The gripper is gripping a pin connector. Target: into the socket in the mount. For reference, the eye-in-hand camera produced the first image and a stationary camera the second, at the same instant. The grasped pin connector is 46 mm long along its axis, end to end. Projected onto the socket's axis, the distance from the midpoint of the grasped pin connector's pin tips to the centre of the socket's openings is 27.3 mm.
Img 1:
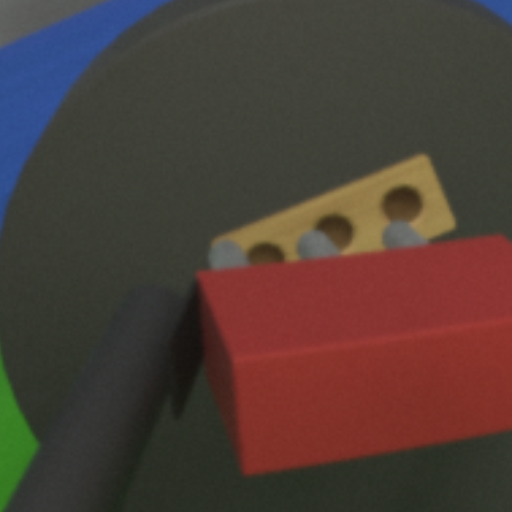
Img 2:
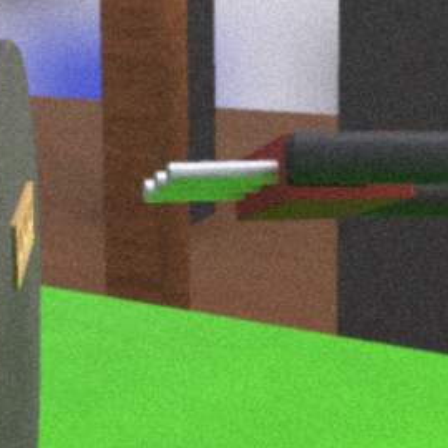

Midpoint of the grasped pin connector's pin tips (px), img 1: (313, 246)
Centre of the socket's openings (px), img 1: (334, 236)
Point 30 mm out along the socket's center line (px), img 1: (349, 317)
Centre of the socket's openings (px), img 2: (25, 232)
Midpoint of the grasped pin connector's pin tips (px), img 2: (155, 183)
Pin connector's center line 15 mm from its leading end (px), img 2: (227, 181)
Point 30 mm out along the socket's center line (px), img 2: (169, 232)
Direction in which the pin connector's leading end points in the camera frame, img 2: [-1.00, 0.02, -0.05]
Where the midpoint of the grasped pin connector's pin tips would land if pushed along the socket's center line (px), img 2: (24, 184)
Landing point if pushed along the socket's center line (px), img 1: (304, 180)
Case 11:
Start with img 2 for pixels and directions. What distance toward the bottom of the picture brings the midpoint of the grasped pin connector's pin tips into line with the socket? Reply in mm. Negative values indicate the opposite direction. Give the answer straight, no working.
10.0
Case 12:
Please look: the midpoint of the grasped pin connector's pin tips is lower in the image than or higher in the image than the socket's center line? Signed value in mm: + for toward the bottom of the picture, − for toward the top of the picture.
-10.0
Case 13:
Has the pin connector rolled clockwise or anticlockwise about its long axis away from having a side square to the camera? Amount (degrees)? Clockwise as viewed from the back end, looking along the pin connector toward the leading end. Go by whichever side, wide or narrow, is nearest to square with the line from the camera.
8° clockwise
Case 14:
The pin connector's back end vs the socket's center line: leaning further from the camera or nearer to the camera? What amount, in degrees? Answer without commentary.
11° further
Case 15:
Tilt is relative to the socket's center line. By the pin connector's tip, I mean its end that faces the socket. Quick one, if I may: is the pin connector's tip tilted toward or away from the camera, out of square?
Toward
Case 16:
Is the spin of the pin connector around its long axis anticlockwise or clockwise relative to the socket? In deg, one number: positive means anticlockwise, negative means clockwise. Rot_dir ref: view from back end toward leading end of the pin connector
-21
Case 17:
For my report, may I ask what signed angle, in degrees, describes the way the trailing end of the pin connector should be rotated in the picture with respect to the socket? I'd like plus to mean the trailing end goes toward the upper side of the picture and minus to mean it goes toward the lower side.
-2°
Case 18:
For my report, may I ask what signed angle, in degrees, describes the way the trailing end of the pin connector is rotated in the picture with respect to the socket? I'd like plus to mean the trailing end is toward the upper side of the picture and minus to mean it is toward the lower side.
+2°
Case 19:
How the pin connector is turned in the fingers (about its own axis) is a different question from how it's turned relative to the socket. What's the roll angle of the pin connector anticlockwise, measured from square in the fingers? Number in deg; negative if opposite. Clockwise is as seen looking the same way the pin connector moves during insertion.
1
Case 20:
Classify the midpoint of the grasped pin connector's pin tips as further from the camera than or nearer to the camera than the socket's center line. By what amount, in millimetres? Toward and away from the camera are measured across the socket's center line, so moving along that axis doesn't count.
3.2 mm nearer
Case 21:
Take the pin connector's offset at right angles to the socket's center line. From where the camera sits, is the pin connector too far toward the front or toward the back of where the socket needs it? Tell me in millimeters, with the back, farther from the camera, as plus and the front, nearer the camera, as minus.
-3.2 mm
